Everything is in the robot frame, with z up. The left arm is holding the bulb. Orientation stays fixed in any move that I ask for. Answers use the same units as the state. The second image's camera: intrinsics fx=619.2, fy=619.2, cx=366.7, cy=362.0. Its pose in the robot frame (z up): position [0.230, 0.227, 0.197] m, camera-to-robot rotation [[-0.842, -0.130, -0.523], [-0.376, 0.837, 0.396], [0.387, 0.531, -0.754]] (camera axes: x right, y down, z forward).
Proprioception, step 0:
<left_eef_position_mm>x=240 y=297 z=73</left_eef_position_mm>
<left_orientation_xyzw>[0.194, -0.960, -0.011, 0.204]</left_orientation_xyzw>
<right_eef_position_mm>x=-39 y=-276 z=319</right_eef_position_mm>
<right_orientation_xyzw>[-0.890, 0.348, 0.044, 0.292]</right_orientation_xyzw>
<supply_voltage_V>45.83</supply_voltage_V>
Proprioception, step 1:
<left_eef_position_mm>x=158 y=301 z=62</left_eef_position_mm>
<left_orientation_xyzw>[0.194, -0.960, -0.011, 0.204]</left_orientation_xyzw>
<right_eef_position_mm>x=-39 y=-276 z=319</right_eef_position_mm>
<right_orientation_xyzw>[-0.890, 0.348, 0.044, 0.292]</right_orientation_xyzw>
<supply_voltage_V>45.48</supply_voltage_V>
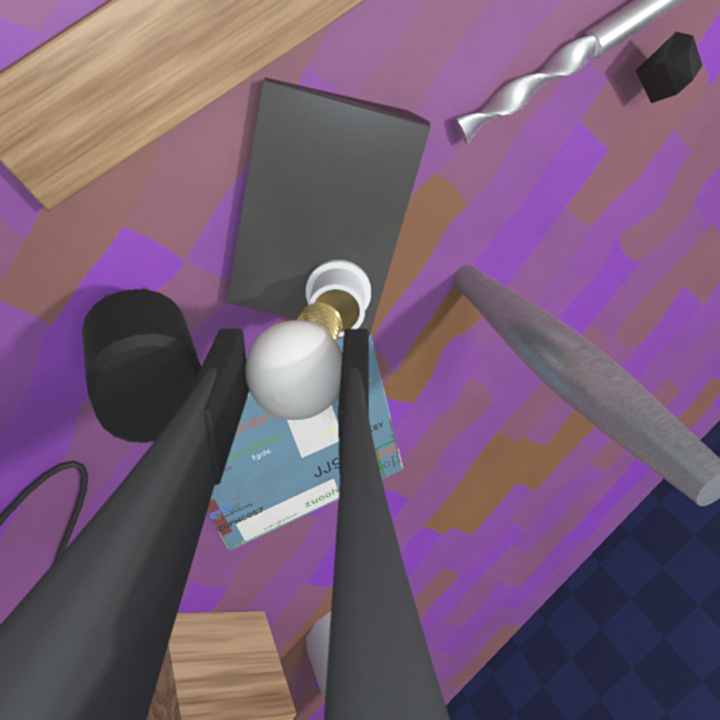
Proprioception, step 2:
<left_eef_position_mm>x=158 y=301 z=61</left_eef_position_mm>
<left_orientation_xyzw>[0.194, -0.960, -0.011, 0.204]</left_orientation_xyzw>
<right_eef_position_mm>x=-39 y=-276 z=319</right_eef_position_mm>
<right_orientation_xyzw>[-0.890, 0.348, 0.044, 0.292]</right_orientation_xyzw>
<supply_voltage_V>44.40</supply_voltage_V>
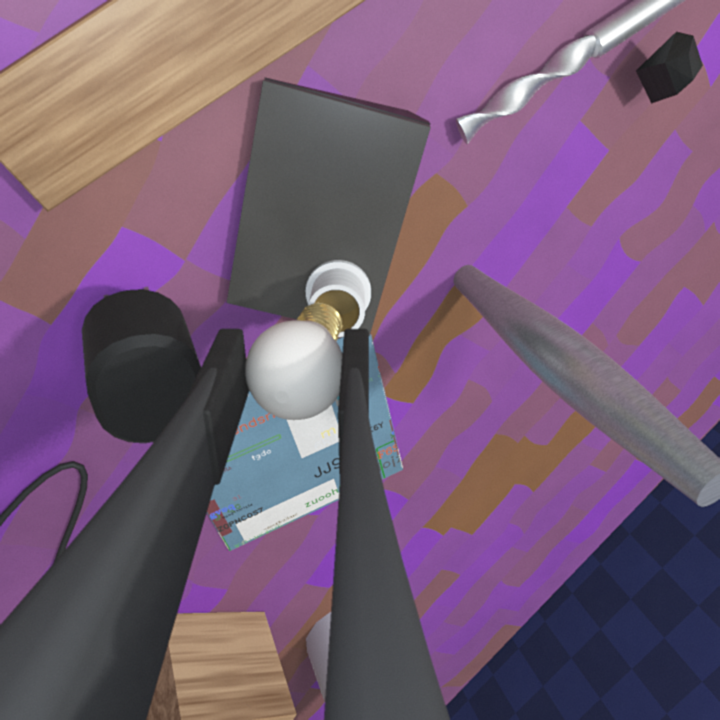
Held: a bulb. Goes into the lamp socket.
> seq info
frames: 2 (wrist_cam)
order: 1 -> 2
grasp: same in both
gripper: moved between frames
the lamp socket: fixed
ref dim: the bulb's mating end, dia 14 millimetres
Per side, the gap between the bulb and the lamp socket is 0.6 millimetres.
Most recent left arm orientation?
[0.194, -0.960, -0.011, 0.204]
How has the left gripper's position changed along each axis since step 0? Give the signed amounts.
x=-82 y=4 z=-12
